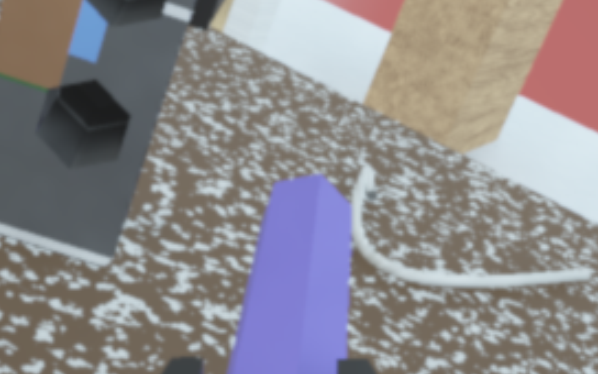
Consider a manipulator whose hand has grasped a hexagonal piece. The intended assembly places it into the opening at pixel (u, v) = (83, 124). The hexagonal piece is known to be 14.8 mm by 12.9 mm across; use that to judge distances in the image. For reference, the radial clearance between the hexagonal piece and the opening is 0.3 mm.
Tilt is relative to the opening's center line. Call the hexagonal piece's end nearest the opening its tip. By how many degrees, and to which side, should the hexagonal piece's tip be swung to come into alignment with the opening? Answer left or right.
4.1 degrees, left

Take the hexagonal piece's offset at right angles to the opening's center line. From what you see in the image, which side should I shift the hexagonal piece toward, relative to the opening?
The left

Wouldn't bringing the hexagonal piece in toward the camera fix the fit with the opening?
Yes

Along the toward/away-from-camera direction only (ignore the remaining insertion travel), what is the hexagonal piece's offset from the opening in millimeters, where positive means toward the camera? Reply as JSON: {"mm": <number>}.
{"mm": -7}
